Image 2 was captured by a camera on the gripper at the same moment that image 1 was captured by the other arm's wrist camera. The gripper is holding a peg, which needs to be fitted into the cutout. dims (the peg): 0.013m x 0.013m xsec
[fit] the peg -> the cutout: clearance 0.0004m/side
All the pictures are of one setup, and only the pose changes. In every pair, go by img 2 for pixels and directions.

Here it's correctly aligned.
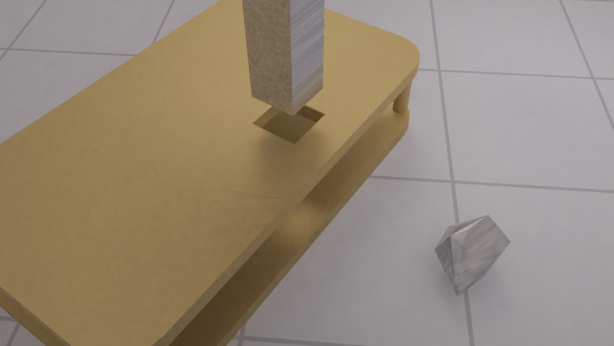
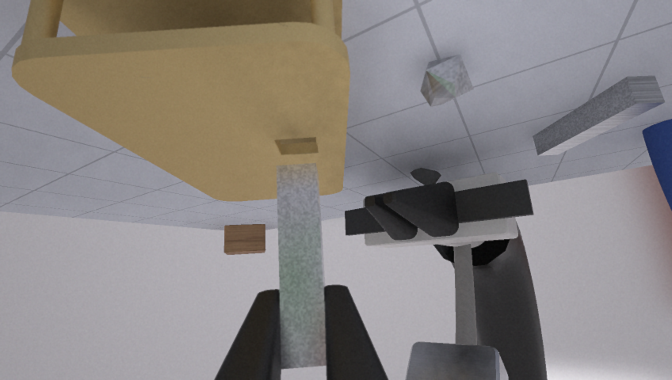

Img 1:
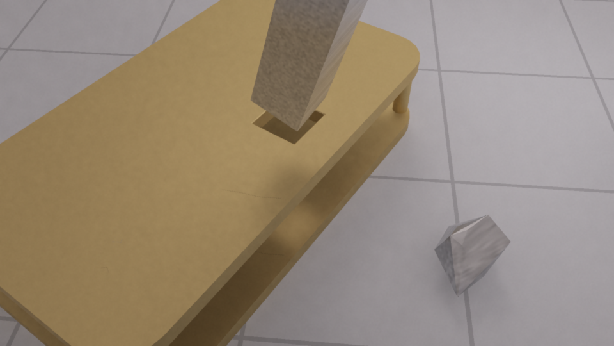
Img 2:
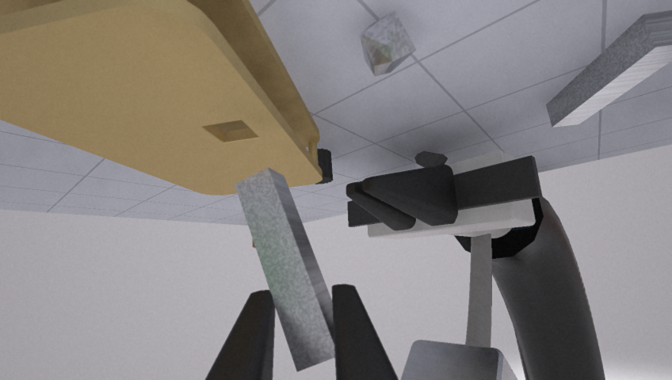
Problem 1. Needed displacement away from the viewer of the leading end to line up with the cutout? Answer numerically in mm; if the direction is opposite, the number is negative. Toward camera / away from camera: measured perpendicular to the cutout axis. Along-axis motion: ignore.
-4.4
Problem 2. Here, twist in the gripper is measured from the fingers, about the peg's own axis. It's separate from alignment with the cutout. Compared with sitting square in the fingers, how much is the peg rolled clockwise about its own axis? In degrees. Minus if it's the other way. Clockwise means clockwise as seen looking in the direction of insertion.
-15
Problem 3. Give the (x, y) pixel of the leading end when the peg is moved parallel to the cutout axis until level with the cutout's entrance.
(260, 139)
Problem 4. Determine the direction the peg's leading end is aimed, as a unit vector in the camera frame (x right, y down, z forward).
[-0.38, -0.89, 0.26]

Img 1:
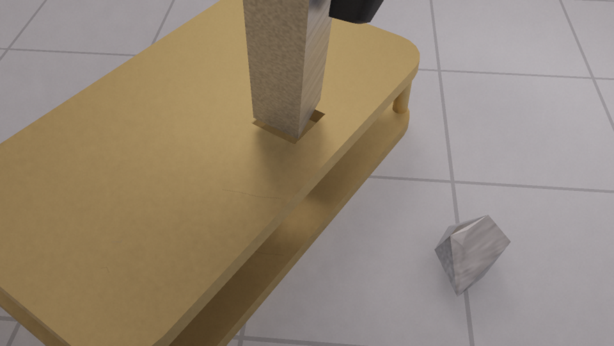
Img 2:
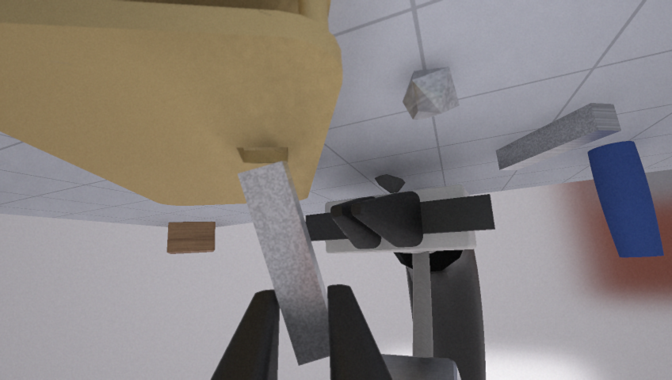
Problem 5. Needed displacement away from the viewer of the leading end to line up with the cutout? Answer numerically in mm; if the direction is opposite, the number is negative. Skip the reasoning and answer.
-0.2
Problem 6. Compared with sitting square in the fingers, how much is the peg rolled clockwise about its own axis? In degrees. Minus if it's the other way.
+2
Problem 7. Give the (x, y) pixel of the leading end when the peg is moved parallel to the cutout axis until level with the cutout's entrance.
(263, 156)
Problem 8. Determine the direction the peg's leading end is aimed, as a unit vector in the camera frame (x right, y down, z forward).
[-0.27, -0.96, -0.10]
